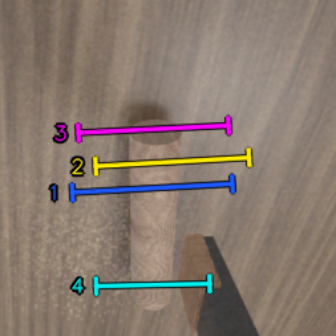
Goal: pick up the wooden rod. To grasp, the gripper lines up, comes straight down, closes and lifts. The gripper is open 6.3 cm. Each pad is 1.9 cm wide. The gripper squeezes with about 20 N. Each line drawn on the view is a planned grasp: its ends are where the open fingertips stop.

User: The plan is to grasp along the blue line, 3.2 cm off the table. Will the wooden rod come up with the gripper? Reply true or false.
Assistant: false
